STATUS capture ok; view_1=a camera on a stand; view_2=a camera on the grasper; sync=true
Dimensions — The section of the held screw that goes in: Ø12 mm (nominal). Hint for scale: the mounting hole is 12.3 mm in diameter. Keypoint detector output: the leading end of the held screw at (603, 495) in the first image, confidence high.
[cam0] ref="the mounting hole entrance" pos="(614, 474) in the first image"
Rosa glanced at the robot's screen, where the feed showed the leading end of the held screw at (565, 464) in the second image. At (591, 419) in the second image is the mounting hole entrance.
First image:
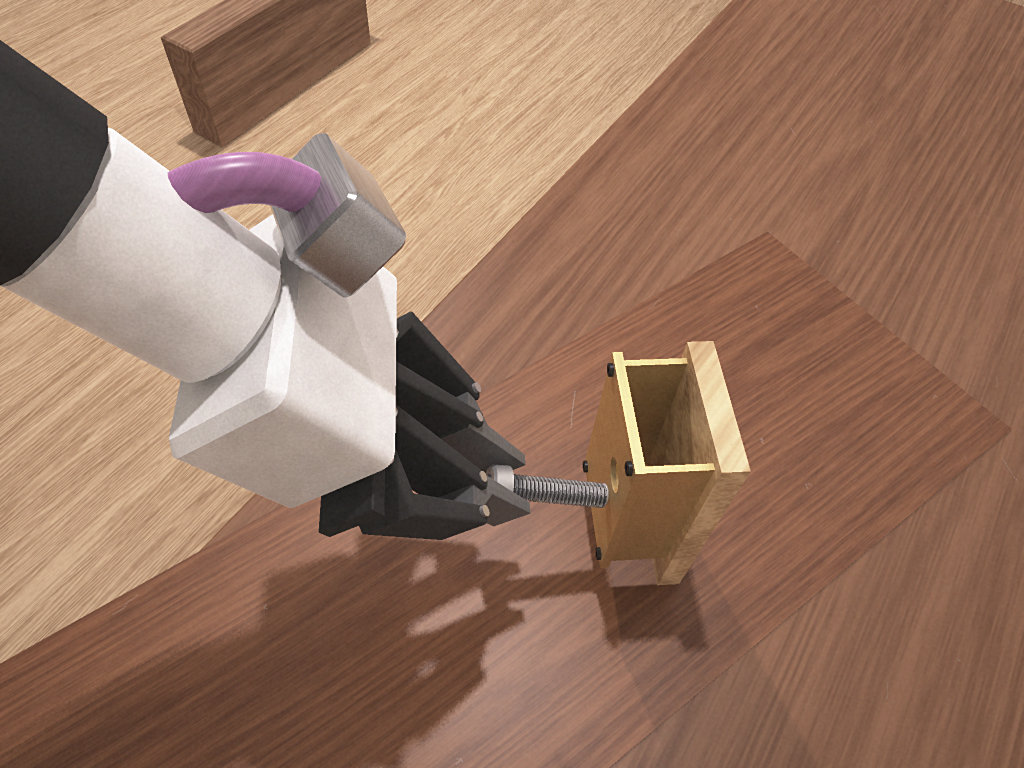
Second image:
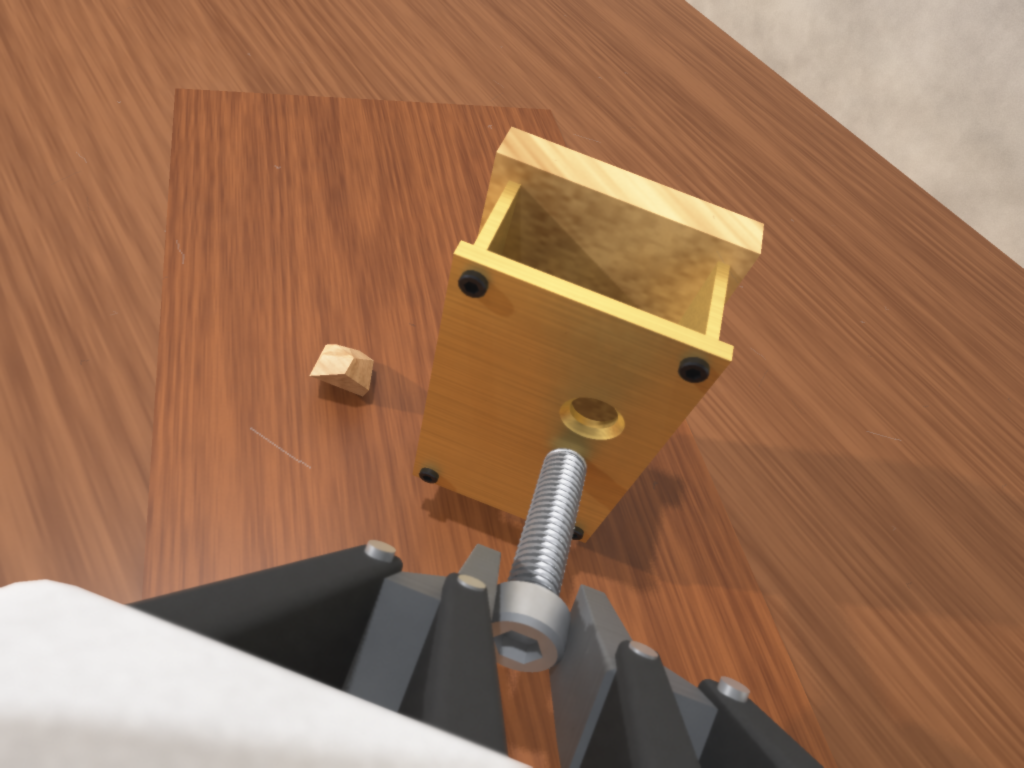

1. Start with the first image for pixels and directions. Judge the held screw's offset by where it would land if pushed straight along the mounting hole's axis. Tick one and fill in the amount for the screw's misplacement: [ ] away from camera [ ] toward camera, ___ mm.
Away from camera, 19 mm
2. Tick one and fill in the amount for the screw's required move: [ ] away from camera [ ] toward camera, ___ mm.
Toward camera, 19 mm
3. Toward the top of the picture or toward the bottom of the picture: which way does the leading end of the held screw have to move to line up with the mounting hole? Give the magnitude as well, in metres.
Up, 0.009 m
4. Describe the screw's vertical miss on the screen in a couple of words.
Too far down
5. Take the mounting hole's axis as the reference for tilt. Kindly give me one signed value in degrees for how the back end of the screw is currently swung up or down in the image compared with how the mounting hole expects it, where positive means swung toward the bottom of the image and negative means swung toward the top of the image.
-8°
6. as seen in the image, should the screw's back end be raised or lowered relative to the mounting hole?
it should be lowered.
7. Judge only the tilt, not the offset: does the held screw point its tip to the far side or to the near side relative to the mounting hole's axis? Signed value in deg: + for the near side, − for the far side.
-14
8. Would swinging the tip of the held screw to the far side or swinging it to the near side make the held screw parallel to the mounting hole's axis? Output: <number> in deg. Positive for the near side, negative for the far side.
14
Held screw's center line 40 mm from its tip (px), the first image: (523, 488)
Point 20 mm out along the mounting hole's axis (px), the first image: (569, 476)
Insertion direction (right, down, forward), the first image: [1.00, -0.04, 0.08]
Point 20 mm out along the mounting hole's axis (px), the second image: (571, 487)
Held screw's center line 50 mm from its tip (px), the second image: (525, 619)
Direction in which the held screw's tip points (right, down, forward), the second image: [0.23, -0.55, 0.80]
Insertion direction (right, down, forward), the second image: [0.30, -0.74, 0.60]
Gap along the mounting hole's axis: 0.002 m
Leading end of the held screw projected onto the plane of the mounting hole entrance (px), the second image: (567, 459)
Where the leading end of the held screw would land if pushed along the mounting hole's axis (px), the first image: (607, 495)
